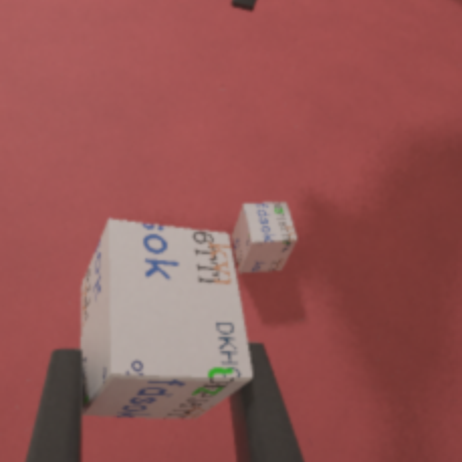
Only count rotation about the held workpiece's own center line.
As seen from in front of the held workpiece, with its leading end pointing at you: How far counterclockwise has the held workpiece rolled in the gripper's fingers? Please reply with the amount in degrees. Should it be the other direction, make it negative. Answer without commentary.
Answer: 13
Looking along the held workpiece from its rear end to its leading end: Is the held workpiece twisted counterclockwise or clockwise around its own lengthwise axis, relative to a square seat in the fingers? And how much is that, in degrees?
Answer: 13° clockwise
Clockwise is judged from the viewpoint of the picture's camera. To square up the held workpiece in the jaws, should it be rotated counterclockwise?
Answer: yes
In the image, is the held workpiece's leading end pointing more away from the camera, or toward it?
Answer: away
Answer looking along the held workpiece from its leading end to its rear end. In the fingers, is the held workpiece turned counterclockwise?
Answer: yes
